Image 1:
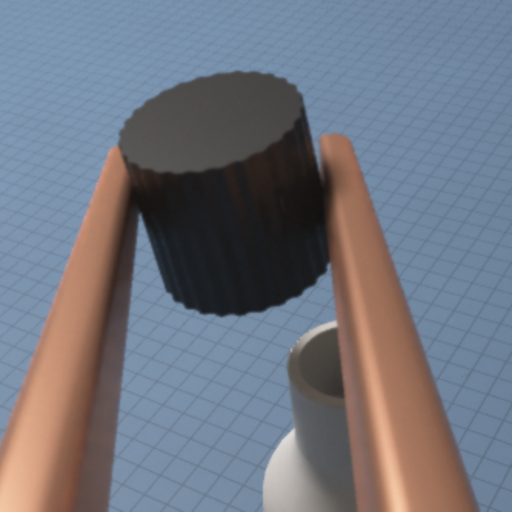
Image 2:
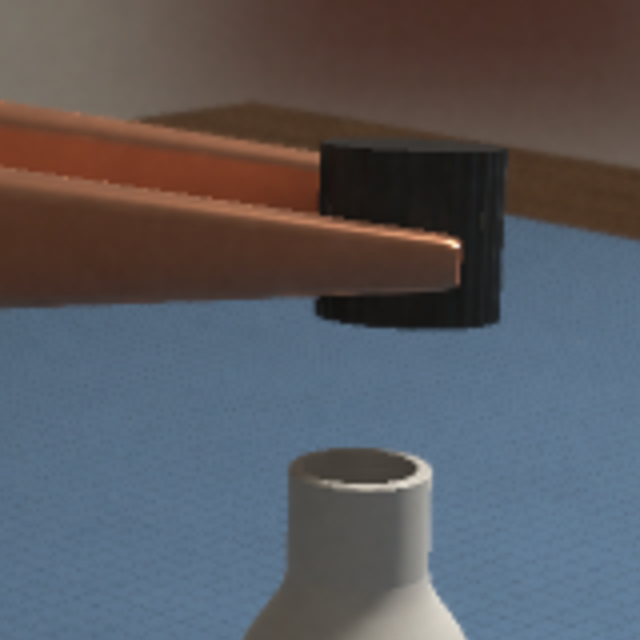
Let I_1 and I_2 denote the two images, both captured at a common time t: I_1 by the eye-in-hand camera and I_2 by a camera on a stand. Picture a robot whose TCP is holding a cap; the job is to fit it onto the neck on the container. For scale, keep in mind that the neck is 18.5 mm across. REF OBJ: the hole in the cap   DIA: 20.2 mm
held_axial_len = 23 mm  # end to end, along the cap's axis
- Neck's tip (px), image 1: (351, 360)
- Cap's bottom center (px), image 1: (247, 257)
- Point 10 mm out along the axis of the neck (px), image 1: (347, 305)
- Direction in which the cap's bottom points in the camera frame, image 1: [0.24, 0.84, 0.49]
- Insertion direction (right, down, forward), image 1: [0.13, 0.86, 0.50]
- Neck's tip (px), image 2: (359, 466)
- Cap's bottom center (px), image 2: (406, 317)
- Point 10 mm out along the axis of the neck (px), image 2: (361, 392)
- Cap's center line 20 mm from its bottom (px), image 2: (413, 165)
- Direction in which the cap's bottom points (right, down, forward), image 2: [-0.03, 0.99, 0.16]
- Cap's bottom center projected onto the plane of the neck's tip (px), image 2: (403, 441)
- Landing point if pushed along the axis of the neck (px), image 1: (260, 351)
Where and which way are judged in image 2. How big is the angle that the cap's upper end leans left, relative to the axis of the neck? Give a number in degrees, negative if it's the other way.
-1
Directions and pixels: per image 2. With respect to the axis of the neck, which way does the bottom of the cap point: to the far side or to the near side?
Near side
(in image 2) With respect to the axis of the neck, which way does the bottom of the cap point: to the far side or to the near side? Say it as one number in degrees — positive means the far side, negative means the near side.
-6
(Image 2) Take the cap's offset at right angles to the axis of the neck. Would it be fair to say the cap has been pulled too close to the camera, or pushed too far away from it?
pushed
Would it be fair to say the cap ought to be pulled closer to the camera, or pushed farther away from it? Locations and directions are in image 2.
pulled
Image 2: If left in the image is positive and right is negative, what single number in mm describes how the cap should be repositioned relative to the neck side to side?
+6 mm
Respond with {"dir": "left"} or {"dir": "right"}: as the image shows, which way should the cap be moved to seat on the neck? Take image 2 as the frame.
{"dir": "left"}
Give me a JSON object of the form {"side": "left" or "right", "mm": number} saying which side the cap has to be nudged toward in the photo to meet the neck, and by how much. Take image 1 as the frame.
{"side": "right", "mm": 13}
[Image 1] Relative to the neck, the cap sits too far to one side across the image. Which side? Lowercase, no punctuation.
left
